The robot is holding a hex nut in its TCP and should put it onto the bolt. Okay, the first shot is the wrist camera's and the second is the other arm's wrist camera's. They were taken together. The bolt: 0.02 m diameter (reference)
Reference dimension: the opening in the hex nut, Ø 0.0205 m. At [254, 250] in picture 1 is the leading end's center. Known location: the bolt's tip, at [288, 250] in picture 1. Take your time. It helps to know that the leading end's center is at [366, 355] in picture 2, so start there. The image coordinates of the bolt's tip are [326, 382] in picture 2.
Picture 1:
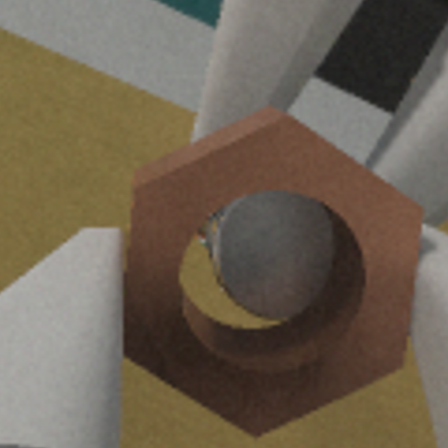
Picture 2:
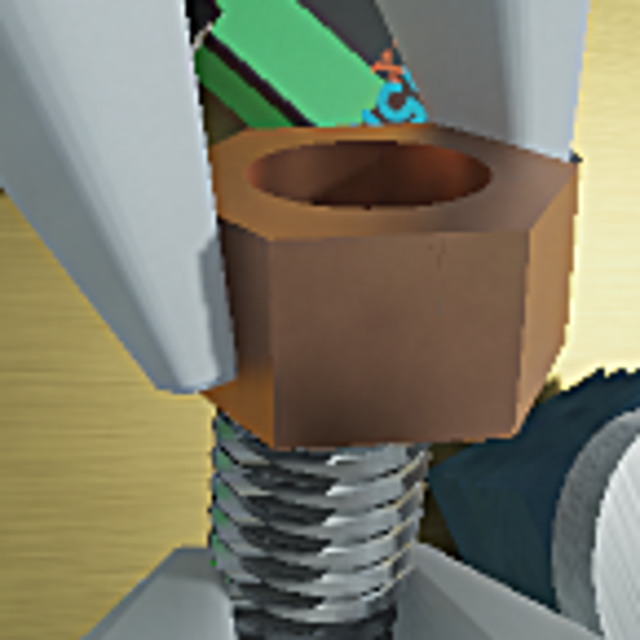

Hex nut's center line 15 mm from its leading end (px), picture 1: [271, 278]
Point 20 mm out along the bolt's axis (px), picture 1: [311, 275]
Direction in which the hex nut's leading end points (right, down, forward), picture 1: [-0.01, 0.02, 1.00]
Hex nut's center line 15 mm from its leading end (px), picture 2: [368, 194]
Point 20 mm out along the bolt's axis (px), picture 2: [343, 163]
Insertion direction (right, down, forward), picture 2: [-0.01, 0.90, 0.43]
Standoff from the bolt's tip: 1.4 mm
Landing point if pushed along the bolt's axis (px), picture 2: [365, 370]
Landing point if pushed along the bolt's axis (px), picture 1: [253, 249]
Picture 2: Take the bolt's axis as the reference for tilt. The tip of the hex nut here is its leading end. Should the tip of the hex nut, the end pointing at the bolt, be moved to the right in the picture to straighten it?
No
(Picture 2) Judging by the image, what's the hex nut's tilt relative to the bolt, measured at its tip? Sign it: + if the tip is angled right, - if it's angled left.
4°
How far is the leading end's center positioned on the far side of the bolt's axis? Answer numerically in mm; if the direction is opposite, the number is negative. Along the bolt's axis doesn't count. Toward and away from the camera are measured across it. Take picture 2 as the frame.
2.9
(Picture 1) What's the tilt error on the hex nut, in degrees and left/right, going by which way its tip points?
2° left
